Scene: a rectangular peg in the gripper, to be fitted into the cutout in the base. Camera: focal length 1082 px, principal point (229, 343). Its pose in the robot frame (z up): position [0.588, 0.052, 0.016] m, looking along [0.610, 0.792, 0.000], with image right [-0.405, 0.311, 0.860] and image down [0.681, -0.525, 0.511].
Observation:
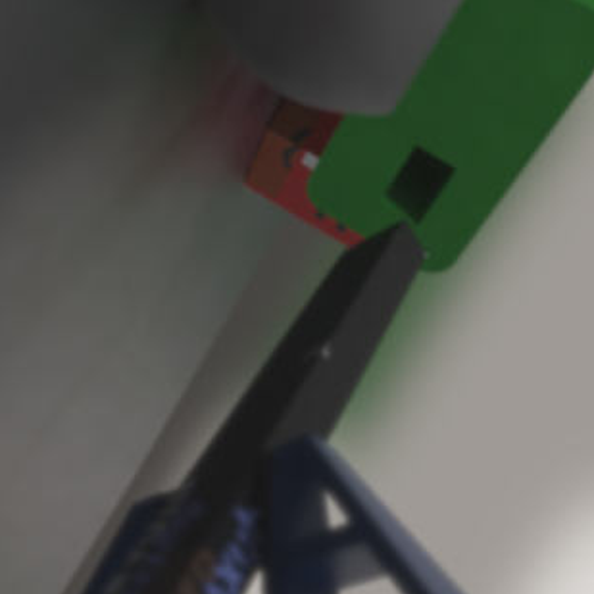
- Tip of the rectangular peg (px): (385, 251)
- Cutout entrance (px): (417, 185)
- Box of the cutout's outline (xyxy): [379, 144, 456, 225]
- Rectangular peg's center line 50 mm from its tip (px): (262, 451)
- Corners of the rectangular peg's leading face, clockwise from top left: (344, 249), (405, 218), (427, 254), (365, 284)
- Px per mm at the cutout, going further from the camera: 6.0
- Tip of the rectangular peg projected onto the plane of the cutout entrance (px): (415, 181)
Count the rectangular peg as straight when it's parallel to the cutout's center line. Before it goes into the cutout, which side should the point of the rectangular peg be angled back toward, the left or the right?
It should be angled back toward the left.
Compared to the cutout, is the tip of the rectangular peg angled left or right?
Right.
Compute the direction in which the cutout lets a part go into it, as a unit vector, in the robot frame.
[0.00, 1.00, 0.00]
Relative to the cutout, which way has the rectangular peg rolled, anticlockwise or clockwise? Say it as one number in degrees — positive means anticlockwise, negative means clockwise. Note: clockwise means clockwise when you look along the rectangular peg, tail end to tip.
-28
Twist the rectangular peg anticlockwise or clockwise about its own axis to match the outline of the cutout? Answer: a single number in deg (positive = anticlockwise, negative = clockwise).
+28
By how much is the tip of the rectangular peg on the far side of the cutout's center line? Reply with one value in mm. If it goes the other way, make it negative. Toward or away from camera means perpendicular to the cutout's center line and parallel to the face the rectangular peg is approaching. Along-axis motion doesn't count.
-0.5
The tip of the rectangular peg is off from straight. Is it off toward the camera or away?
away
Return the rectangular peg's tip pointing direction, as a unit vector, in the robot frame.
[0.04, 1.00, 0.07]
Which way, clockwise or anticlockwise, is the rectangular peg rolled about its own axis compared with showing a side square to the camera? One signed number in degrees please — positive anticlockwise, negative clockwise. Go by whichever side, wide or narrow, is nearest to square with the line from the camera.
-30
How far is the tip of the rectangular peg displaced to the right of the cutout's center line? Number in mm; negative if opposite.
-0.5
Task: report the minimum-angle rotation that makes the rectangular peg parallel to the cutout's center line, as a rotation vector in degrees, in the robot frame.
[-4, 0, 2]
